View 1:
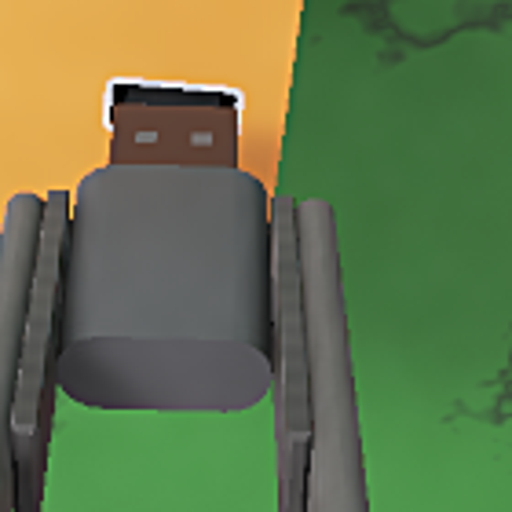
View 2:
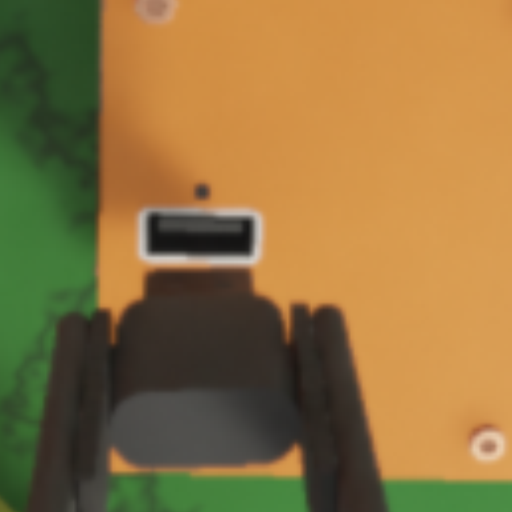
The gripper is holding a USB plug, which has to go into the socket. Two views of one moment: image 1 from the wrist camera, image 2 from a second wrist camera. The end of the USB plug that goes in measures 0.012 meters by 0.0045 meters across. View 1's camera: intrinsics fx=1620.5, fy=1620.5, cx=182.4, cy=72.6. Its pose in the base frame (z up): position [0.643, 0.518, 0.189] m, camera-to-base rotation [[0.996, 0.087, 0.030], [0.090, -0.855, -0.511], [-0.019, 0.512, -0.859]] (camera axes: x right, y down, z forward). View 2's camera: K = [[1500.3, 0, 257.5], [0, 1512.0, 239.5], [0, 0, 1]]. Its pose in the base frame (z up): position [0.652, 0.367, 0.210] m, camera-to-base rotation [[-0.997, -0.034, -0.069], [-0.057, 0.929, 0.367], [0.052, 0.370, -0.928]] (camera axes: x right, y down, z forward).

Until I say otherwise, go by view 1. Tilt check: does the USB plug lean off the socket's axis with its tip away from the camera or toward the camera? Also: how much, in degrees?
toward, 2°
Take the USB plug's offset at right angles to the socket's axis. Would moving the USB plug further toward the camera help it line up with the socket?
No
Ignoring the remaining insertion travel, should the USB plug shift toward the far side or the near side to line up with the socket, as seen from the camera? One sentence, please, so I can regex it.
It should shift toward the far side.
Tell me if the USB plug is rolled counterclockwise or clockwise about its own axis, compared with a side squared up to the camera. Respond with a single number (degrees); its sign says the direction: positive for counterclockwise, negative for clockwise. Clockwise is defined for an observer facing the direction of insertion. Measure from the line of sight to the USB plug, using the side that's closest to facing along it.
1
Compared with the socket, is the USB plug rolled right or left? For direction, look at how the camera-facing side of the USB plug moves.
left
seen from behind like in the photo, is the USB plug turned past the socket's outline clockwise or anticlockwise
anticlockwise
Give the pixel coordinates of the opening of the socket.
(173, 109)
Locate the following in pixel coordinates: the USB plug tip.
(175, 123)
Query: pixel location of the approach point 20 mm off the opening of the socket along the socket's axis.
(167, 225)
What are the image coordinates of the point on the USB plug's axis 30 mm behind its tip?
(165, 331)
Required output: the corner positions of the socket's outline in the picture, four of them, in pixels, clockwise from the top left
(112, 82), (237, 93), (232, 136), (109, 126)
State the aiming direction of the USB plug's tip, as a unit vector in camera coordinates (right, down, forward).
[0.02, -0.54, 0.84]
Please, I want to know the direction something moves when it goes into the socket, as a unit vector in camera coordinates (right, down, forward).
[0.02, -0.51, 0.86]
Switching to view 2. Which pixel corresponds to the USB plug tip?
(198, 285)
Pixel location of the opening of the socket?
(200, 235)
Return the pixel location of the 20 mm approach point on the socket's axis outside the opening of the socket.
(203, 307)
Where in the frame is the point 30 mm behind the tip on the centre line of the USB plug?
(204, 404)
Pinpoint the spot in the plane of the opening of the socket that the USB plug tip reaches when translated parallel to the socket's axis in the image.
(197, 260)
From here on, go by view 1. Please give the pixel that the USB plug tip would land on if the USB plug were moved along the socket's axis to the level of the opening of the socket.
(177, 84)
